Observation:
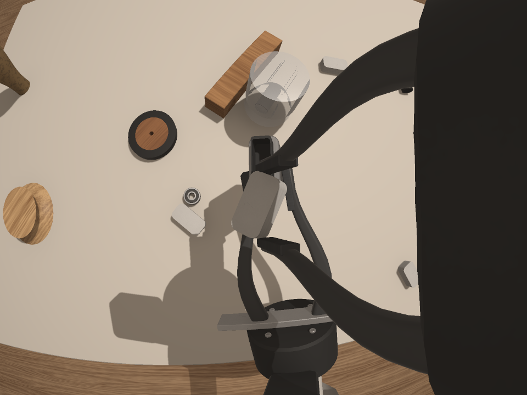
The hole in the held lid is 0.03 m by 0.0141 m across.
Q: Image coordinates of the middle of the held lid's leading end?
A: (264, 207)

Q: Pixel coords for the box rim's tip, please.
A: (261, 159)

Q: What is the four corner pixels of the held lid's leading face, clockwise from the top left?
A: (262, 174), (289, 184), (265, 241), (240, 228)

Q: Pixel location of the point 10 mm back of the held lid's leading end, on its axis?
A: (256, 204)

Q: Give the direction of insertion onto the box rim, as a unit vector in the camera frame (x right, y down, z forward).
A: [0.11, 0.03, 0.99]

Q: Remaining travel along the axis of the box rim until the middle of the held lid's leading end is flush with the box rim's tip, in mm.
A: Can't tell exactly from nearly end-on: roughly 0 to 11 mm. A look from the side would settle it.

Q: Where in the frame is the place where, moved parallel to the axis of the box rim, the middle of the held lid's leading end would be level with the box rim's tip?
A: (265, 206)

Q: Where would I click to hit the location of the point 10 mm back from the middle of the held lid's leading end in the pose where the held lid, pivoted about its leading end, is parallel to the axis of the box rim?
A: (262, 207)

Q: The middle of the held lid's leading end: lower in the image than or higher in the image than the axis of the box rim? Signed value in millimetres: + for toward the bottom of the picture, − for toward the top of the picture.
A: 28.0

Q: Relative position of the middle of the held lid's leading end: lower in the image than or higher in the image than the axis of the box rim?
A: lower

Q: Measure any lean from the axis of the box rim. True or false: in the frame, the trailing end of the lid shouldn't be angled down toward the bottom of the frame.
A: False

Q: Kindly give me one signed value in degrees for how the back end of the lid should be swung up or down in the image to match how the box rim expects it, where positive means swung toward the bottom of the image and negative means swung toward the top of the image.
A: +7.0°

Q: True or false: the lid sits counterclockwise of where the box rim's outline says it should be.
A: False.

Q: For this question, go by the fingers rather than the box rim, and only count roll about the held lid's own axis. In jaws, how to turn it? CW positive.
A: -23.0°

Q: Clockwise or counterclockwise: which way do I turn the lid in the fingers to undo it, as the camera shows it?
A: counterclockwise

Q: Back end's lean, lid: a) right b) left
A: b

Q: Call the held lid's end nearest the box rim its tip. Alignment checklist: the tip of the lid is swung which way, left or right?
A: right
